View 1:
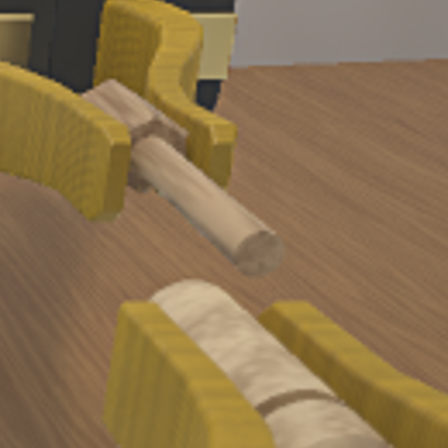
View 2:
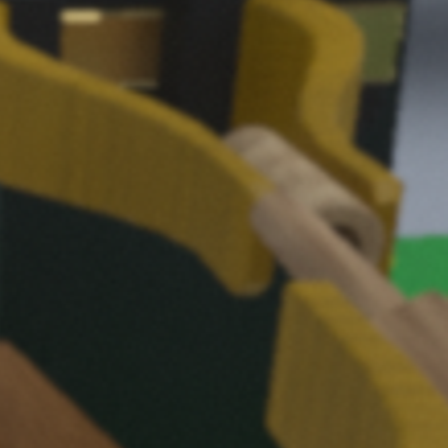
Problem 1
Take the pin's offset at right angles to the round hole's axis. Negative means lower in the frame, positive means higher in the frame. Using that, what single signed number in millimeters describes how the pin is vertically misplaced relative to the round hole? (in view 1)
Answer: +6 mm
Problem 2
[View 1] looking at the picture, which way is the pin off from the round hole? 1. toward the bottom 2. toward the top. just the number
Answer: 2
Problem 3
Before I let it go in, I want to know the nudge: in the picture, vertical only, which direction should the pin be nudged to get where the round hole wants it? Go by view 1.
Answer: Down
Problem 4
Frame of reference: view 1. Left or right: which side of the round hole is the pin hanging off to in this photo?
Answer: right
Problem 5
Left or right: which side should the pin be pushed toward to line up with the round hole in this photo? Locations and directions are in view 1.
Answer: left
